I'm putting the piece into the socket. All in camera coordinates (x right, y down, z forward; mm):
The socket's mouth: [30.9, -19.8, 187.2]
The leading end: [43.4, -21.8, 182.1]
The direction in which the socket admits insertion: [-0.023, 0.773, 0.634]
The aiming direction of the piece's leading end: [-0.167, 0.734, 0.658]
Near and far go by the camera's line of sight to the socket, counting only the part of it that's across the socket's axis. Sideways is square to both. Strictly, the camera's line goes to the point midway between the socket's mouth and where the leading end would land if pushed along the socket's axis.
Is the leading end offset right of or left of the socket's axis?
Right
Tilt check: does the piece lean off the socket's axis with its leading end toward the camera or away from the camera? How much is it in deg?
0°
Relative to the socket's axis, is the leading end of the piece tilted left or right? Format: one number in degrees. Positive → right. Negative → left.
-9
